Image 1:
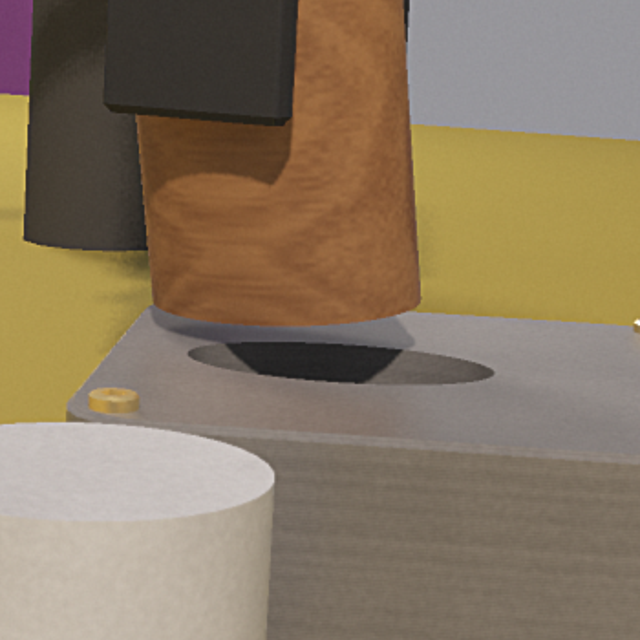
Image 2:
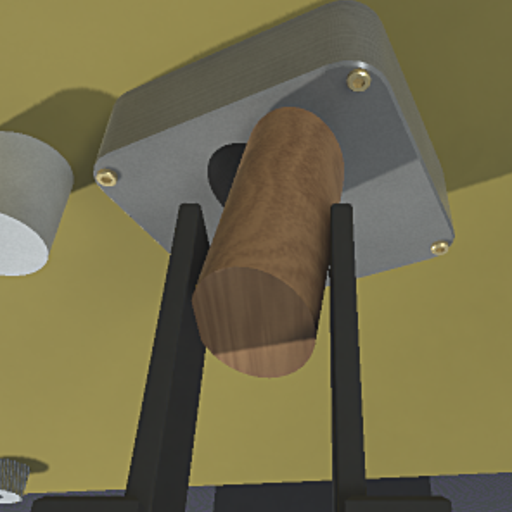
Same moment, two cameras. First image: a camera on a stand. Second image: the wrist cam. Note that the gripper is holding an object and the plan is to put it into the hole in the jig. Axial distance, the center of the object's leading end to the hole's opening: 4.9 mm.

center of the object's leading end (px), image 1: (283, 299)
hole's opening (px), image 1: (340, 362)
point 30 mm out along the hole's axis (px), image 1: (354, 106)
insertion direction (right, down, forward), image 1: [-0.05, 0.99, 0.09]
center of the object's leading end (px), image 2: (295, 170)
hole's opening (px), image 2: (261, 192)
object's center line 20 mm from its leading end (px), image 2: (279, 229)
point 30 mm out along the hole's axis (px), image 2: (254, 286)
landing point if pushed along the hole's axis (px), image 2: (295, 156)
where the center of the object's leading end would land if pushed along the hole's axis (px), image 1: (281, 337)
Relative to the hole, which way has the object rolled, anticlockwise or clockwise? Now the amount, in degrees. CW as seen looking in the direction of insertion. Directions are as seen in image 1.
25° clockwise
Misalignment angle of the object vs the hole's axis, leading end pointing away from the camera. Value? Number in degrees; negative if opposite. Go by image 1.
6
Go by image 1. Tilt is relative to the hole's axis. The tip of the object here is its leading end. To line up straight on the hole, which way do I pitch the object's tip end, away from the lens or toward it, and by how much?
Toward the lens, 6°
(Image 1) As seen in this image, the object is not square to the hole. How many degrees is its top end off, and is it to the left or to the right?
7 degrees, to the left
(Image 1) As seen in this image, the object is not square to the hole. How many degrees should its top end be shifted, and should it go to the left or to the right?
7 degrees, to the right
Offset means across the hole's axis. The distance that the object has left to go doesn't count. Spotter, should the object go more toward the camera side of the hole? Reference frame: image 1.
Yes
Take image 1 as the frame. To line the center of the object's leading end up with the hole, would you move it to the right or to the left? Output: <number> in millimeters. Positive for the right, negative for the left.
7
